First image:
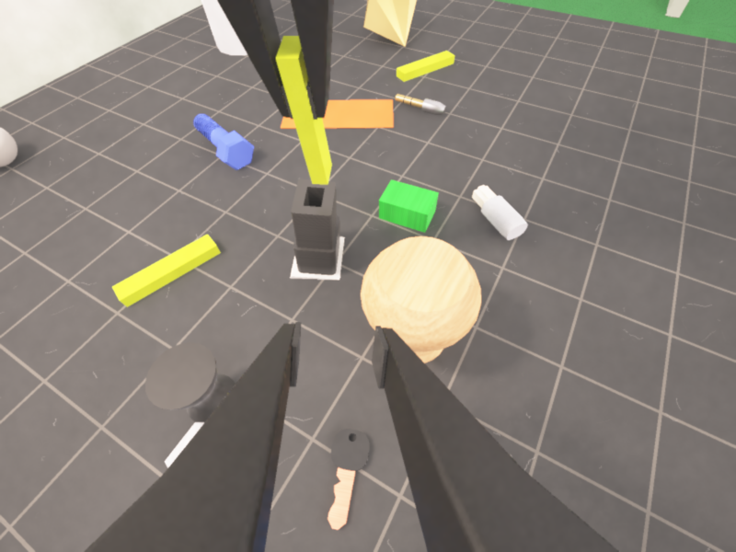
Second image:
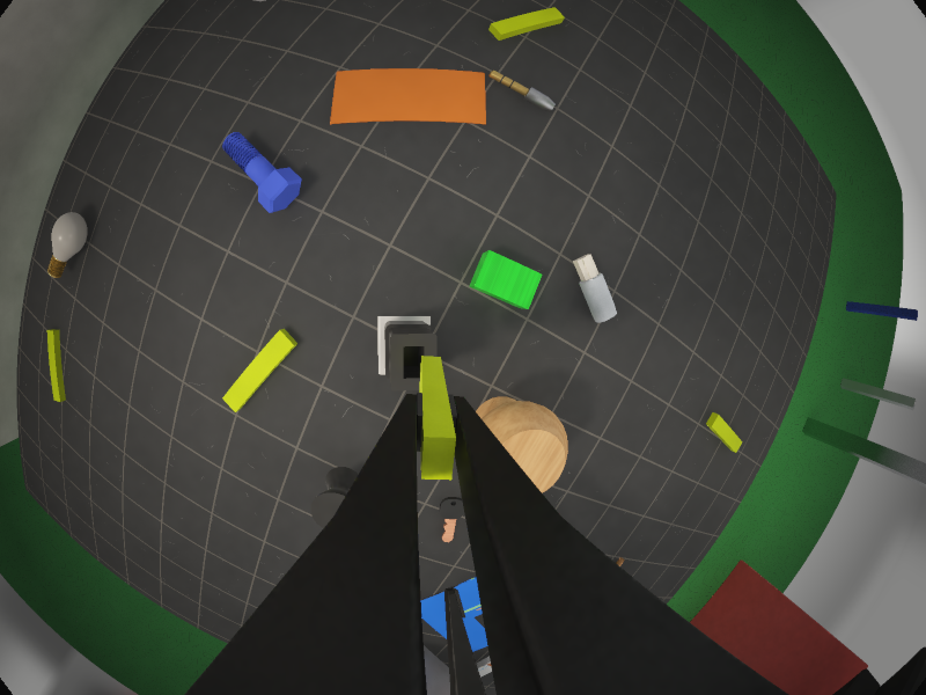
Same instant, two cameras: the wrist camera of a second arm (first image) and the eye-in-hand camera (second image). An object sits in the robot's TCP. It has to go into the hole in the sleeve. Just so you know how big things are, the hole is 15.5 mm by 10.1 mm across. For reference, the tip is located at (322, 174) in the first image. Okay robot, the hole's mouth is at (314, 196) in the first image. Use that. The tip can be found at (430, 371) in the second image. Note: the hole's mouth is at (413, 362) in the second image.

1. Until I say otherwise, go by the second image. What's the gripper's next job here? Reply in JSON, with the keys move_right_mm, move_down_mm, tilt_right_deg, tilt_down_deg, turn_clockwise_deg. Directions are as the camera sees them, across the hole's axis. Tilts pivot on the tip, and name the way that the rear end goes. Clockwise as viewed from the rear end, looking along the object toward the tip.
{"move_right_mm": -5.4, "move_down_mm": -0.7, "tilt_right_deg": 7, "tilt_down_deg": -8, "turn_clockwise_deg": -3}
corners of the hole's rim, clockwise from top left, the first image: (307, 186), (324, 188), (321, 207), (303, 205)
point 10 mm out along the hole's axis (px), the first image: (313, 183)
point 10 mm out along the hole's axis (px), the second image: (415, 366)
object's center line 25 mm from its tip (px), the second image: (432, 394)
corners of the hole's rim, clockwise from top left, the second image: (403, 346), (424, 346), (424, 378), (403, 378)
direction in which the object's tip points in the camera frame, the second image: [-0.12, -0.28, 0.95]
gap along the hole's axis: 17.2 mm
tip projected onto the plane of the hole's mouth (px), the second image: (424, 363)
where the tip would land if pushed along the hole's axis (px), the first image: (323, 198)
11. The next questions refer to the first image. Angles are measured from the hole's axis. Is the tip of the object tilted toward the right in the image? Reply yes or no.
yes
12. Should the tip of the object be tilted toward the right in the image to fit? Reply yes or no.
no
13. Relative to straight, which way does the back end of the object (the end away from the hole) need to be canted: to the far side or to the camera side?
Far side
